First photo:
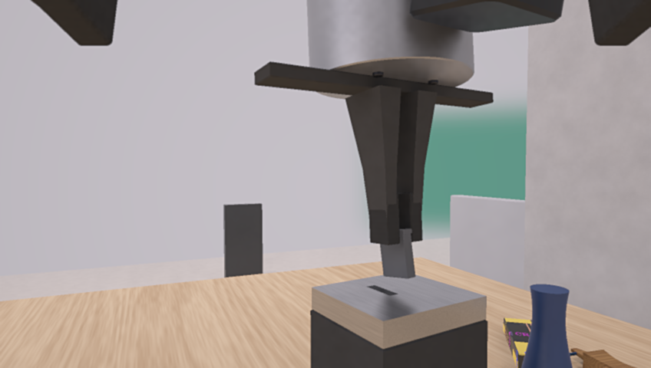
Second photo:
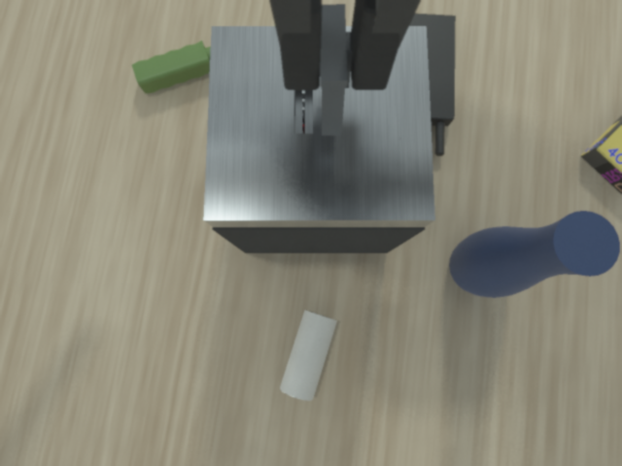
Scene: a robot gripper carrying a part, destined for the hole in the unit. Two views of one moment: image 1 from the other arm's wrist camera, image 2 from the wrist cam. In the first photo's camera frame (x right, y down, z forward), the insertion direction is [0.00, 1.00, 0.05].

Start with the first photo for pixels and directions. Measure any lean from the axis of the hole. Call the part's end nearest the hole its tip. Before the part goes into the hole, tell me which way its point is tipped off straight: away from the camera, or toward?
Toward
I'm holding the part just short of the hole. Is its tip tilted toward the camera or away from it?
Toward the camera.
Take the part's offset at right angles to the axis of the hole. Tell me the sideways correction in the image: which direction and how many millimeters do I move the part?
Left, 8.2 mm
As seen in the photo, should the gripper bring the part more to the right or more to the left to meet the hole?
It should bring it more to the left.
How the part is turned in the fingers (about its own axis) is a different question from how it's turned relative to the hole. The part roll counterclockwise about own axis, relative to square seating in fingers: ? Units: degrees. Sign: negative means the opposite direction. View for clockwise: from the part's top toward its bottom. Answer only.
-0.1
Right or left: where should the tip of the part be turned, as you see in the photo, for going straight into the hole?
left
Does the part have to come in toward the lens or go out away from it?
in
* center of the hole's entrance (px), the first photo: (381, 290)
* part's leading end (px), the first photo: (399, 276)
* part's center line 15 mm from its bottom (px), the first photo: (395, 245)
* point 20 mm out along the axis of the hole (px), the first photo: (382, 249)
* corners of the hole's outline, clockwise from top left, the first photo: (366, 286), (374, 285), (398, 294), (390, 295)
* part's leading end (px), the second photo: (331, 105)
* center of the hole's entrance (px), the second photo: (303, 101)
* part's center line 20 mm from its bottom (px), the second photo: (332, 50)
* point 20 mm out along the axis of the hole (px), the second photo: (302, 61)
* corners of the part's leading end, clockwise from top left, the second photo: (321, 76), (340, 76), (341, 135), (321, 136)
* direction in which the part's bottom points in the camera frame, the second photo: [0.03, 0.30, 0.95]
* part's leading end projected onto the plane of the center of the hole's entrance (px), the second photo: (330, 116)
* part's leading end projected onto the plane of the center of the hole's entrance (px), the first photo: (399, 289)
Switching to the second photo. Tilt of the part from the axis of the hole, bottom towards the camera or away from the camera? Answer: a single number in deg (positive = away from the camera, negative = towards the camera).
-8.6
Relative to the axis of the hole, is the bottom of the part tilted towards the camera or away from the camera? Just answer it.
towards
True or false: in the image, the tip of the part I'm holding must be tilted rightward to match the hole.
False
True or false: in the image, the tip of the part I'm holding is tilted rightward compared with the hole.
True
